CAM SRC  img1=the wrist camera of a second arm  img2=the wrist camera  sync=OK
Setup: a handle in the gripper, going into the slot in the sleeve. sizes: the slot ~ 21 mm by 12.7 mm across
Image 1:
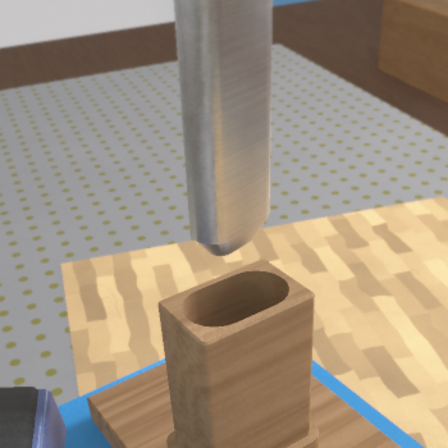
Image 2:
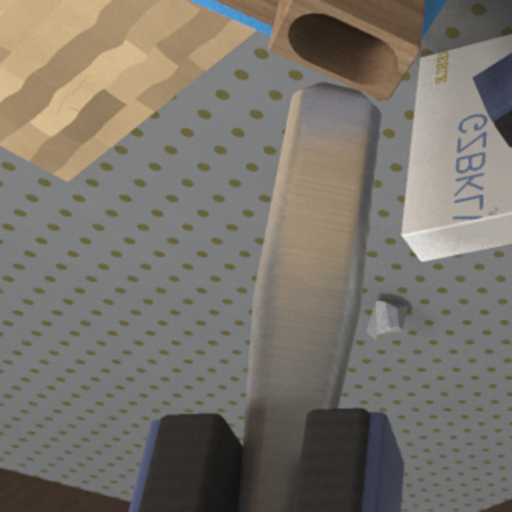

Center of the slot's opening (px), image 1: (236,297)
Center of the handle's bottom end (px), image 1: (231,242)
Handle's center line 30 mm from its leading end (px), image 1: (226,63)
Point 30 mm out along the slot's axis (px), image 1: (228,138)
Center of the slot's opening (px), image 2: (344,50)
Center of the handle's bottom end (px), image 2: (339,95)
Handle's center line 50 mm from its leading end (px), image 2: (305,319)
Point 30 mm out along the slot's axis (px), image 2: (323,169)
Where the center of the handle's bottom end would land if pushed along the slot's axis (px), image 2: (346,51)
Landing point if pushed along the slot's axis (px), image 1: (233,298)

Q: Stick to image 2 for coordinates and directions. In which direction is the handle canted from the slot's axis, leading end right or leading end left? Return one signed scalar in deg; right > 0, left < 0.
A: -1

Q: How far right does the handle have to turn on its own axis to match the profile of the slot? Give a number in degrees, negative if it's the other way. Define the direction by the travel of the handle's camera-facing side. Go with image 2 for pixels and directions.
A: 14

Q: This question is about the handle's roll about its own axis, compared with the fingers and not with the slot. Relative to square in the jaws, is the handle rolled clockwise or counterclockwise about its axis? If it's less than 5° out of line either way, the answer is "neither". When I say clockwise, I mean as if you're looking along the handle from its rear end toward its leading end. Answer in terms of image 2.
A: Clockwise

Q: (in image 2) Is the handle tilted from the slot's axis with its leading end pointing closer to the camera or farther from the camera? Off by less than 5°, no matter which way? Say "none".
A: none

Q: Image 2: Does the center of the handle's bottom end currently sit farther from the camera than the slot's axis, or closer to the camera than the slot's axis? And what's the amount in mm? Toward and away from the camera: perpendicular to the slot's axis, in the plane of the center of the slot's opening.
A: Farther, 0.1 mm

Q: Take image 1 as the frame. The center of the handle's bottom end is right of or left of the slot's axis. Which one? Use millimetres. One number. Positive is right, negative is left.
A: -0.4

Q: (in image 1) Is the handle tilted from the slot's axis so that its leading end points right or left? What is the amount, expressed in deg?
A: Left, 1°
